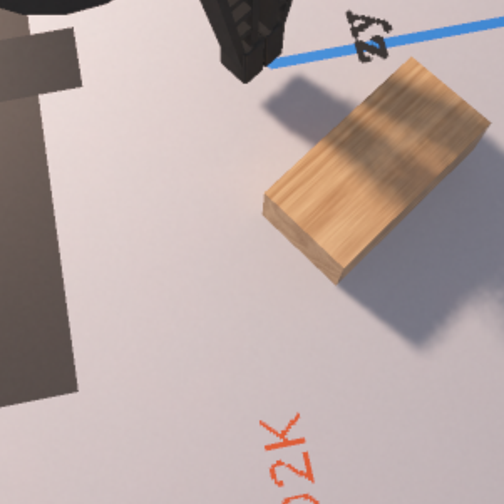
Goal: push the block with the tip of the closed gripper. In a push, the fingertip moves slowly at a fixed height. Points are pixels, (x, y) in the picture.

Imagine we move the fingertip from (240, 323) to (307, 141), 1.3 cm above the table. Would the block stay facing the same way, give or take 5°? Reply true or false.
false
